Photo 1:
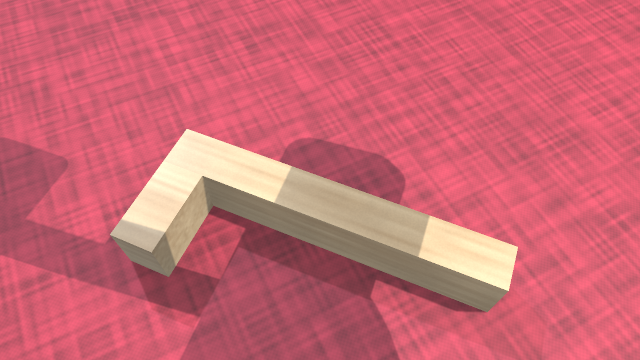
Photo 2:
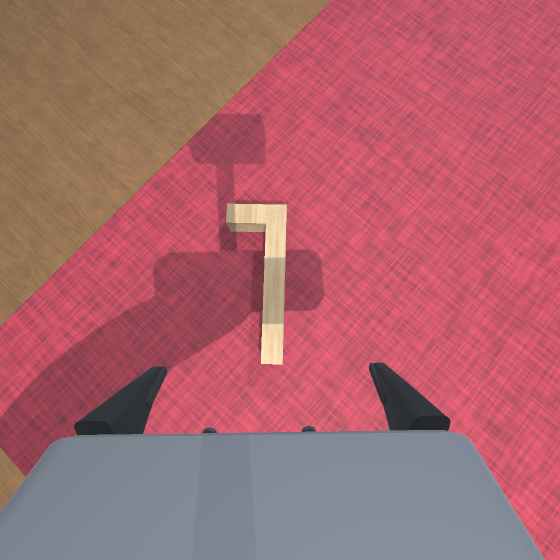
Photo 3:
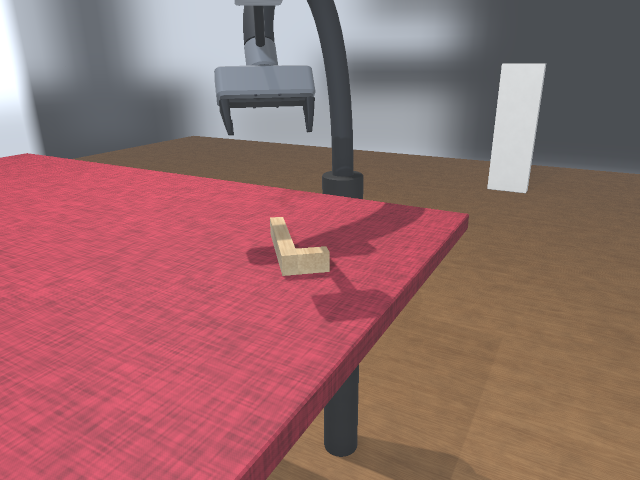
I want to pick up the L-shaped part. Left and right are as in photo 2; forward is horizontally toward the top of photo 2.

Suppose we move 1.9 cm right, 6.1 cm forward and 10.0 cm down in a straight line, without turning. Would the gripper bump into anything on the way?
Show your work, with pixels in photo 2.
Path of the gripper's tip: [267, 367] to [296, 281]
Height above the table: 15.6 cm to 5.6 cm
Nothing is in the way.
Answer: No.
